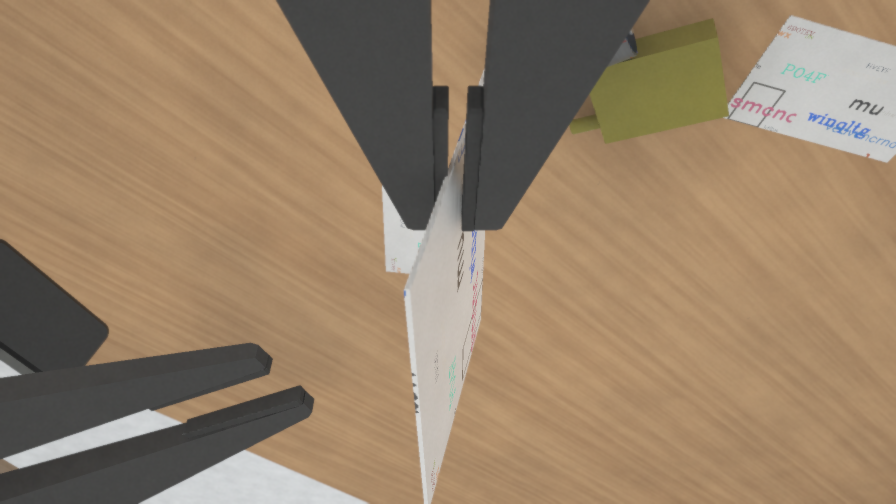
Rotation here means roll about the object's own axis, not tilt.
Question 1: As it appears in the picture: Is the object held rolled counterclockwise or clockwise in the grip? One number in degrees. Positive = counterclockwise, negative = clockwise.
-14
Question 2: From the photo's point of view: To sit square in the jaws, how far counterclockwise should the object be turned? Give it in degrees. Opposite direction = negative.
14
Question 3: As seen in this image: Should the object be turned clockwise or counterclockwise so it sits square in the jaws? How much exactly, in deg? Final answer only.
Counterclockwise, 14°
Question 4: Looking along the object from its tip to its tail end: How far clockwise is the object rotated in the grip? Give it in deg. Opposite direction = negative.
-14
